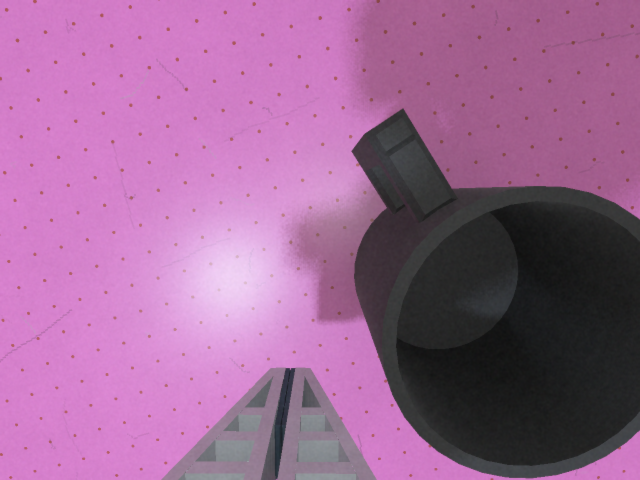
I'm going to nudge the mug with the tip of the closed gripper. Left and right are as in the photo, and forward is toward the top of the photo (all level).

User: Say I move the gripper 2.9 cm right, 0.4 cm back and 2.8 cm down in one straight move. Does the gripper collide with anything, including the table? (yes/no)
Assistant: yes
